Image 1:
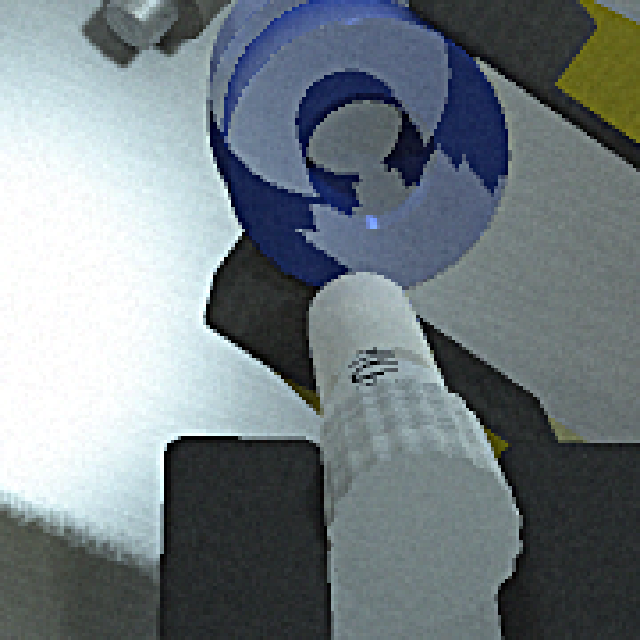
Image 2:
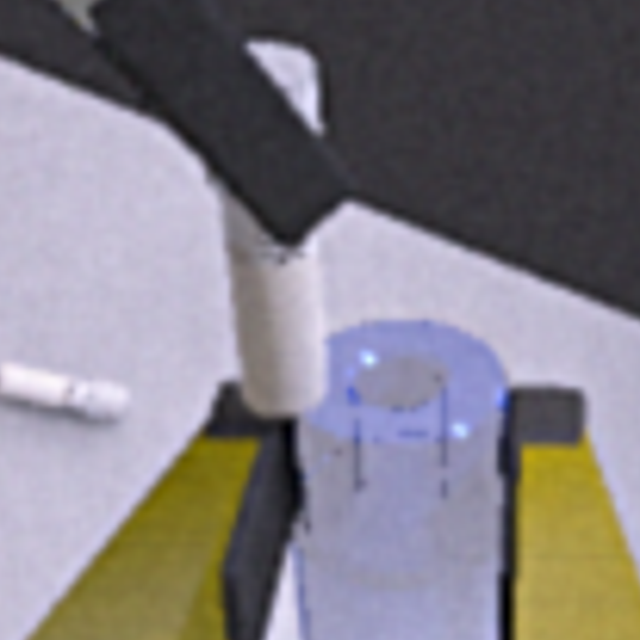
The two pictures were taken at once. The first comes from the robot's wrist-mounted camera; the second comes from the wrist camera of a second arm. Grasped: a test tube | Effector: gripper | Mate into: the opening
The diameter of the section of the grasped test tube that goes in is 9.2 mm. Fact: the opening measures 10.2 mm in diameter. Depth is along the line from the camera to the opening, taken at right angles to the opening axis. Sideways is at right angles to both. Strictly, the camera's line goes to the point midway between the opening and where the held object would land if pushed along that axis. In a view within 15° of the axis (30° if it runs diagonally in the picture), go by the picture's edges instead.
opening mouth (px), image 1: [366, 161]
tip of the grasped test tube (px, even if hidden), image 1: [359, 319]
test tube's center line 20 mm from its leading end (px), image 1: [387, 414]
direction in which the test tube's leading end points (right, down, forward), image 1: [0.03, -0.28, 0.96]
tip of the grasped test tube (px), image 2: [285, 393]
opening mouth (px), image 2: [396, 377]
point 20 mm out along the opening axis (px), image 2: [388, 223]
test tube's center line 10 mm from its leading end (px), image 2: [277, 315]
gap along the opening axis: 2.8 mm
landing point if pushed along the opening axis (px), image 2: [287, 413]
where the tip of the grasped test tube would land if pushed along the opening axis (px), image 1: [356, 309]
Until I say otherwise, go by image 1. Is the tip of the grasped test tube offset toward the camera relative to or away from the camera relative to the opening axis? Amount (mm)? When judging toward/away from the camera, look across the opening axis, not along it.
away, 12.1 mm
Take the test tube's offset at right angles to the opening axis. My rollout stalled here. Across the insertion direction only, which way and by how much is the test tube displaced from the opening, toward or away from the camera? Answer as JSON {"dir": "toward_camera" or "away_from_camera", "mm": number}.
{"dir": "away_from_camera", "mm": 12.1}
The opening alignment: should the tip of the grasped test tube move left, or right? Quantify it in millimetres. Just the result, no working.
right, 5.2 mm
